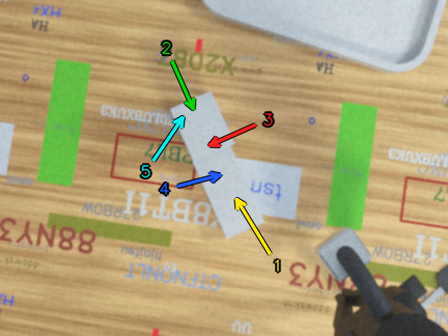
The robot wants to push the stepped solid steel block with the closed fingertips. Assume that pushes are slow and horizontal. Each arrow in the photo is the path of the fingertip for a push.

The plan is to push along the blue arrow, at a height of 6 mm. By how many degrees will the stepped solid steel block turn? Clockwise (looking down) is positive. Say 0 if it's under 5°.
-29
